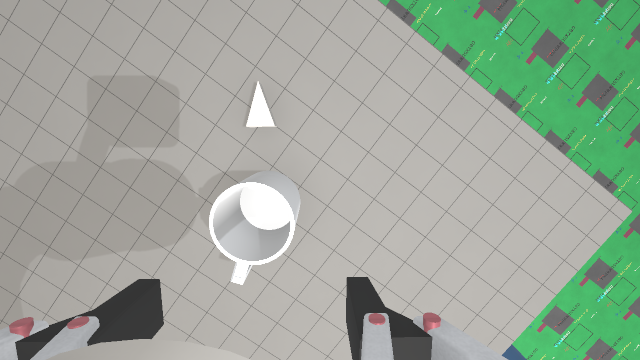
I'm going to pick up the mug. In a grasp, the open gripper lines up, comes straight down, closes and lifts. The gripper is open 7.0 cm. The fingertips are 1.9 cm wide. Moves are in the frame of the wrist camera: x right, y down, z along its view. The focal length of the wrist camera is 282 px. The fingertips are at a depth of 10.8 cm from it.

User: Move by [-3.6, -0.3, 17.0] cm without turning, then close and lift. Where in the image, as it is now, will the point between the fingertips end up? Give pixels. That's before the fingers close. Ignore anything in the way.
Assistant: [257, 224]

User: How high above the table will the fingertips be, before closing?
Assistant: 5.7 cm

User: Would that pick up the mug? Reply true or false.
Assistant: false

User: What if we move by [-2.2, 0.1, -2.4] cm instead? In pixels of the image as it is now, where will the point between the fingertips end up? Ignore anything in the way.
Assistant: [159, 338]

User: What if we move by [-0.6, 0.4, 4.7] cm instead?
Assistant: [263, 271]

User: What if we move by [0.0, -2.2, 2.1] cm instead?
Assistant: [265, 232]

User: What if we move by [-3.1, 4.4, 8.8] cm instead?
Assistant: [239, 309]

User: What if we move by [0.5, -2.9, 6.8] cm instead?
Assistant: [287, 207]

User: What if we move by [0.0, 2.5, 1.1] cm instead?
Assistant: [260, 348]
